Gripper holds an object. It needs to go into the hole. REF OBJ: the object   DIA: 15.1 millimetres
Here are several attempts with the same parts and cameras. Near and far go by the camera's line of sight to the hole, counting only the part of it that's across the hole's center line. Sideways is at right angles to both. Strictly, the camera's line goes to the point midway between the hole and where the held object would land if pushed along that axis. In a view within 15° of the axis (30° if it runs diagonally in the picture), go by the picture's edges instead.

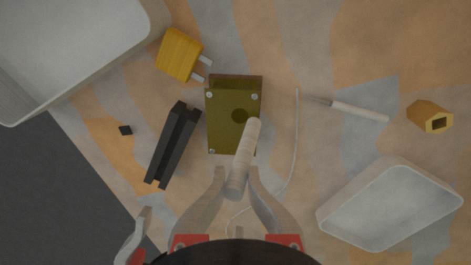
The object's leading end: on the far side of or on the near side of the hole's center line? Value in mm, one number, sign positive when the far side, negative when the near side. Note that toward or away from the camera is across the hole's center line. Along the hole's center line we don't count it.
3.3

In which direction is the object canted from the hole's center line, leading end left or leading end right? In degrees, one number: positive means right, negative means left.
8.3

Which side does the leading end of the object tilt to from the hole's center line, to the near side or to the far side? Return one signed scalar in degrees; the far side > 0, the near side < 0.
-6.9

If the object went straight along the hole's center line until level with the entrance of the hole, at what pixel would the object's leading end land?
(254, 120)

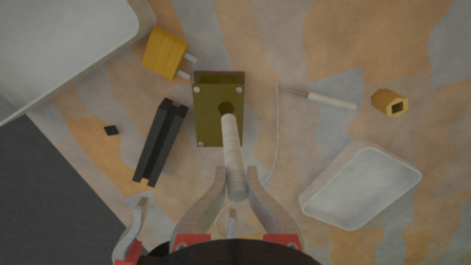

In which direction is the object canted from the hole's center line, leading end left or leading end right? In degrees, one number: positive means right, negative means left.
-4.8

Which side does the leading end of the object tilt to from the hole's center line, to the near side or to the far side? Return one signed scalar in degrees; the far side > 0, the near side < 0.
-9.7

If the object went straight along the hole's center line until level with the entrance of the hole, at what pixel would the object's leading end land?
(228, 109)

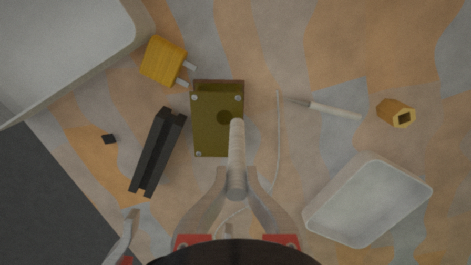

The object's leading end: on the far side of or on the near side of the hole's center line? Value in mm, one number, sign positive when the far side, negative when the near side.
0.6

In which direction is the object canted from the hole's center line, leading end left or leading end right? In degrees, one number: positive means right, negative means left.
0.3

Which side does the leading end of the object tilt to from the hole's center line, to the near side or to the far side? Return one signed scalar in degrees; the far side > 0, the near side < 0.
-8.4

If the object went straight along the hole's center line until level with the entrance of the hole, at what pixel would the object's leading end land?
(237, 118)

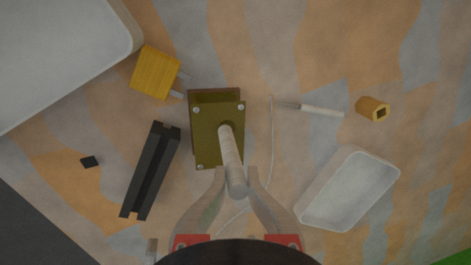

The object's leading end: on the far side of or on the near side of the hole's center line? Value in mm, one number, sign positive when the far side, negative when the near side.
1.2

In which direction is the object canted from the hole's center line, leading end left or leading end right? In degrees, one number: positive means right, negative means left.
3.6

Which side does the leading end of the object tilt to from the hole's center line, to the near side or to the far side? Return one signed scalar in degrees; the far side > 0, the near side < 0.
-0.1

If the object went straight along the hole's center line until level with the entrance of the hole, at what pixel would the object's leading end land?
(224, 129)

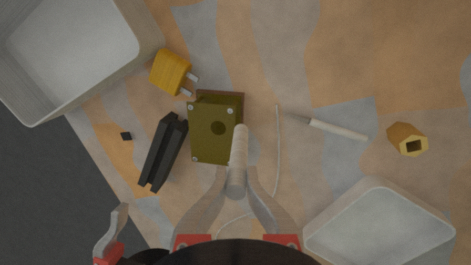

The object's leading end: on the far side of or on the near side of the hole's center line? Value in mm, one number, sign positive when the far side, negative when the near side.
-18.3

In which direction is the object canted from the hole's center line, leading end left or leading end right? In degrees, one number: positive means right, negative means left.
-7.9

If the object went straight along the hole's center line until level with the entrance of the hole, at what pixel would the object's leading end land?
(243, 125)

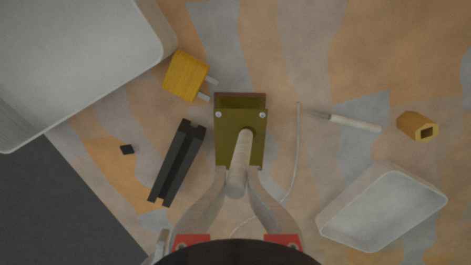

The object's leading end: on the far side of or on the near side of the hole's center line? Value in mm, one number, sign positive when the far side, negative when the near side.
-0.3

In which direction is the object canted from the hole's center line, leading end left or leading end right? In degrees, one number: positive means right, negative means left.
7.0

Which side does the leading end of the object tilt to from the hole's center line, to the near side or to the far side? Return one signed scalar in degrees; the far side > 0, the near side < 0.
6.1

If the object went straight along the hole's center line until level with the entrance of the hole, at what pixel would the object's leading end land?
(245, 133)

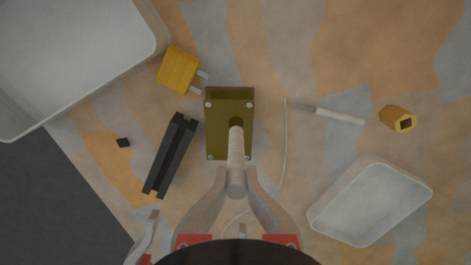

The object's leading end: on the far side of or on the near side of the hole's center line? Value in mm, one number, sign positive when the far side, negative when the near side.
0.0

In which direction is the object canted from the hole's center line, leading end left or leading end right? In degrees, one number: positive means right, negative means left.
0.0

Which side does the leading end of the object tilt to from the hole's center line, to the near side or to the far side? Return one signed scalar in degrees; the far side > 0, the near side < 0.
0.0

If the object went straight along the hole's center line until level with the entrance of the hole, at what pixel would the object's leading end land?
(236, 123)

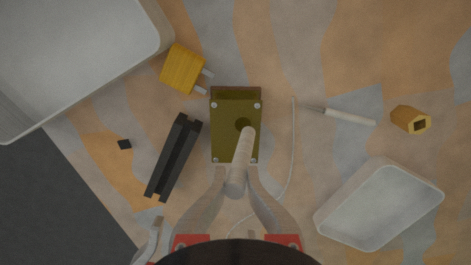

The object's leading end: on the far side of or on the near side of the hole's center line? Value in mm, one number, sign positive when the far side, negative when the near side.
4.1

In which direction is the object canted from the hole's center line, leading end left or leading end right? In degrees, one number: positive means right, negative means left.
9.4

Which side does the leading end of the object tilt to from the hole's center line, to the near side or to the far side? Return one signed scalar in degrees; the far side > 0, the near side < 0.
1.1

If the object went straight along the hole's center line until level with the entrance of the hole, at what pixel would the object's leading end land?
(247, 127)
